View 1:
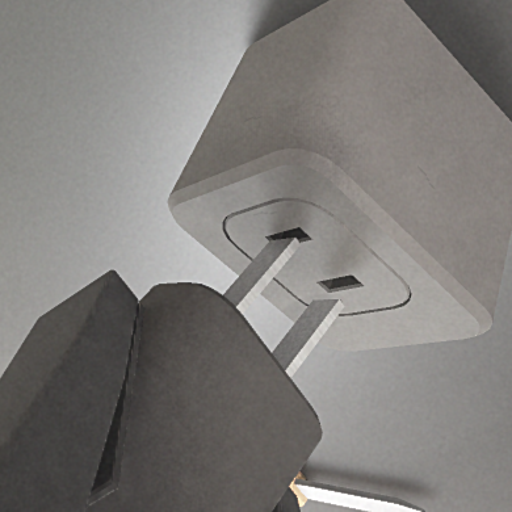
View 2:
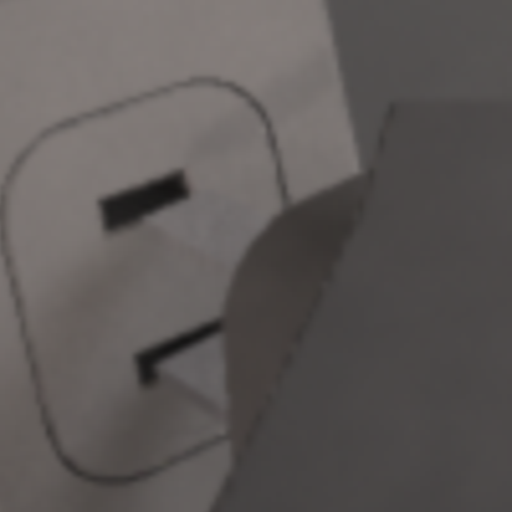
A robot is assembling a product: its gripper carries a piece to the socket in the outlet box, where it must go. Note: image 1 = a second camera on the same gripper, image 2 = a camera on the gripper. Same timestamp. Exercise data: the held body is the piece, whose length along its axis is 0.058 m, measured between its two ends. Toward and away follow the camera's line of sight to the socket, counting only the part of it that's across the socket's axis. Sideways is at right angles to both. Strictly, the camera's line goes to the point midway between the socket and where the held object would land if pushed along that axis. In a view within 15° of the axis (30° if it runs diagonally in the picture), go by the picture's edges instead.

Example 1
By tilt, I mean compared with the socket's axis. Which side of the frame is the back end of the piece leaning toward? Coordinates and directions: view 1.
Left

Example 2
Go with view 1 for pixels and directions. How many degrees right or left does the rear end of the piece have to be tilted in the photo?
16° right.

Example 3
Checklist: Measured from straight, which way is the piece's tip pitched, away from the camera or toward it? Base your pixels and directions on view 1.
The tip is pitched 2° away from the camera.

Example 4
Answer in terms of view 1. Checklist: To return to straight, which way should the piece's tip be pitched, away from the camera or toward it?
The tip should be pitched 2° toward the camera.

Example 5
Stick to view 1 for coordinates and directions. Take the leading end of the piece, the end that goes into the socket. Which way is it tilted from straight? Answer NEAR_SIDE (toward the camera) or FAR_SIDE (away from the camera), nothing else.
FAR_SIDE
